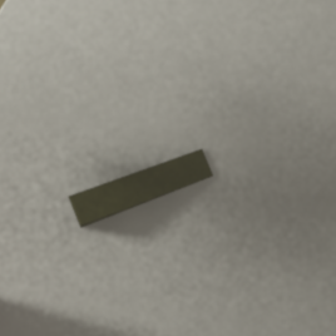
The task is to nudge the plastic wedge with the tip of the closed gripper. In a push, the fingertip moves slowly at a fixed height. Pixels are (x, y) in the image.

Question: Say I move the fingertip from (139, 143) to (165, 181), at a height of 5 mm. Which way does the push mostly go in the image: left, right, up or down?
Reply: down

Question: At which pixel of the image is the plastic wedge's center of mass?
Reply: (124, 193)

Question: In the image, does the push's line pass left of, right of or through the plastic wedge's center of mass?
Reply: Right of it

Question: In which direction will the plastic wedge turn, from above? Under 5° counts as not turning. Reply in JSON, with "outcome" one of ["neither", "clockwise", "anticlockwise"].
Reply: {"outcome": "clockwise"}
